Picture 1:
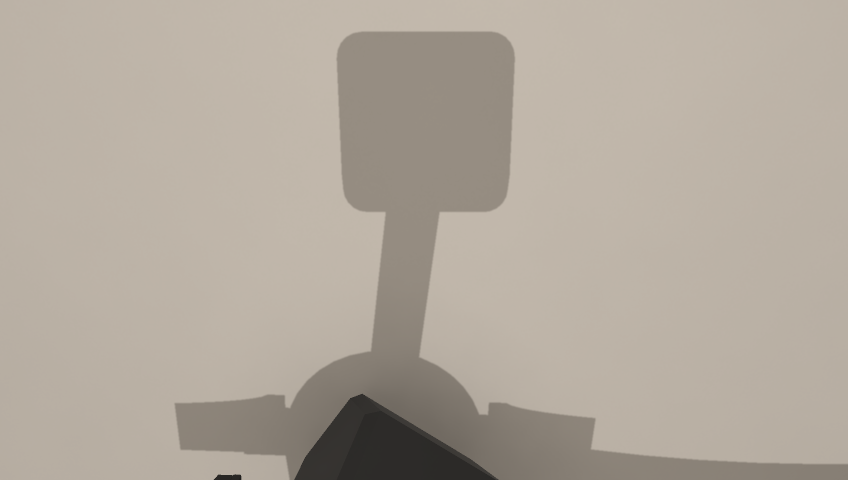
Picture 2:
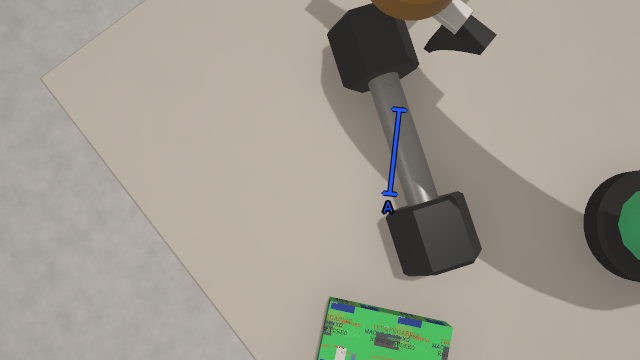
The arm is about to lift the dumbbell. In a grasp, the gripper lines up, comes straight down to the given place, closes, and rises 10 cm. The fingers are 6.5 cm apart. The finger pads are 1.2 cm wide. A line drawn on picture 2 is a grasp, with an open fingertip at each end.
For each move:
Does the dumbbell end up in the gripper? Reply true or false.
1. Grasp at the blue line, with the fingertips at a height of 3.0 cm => false
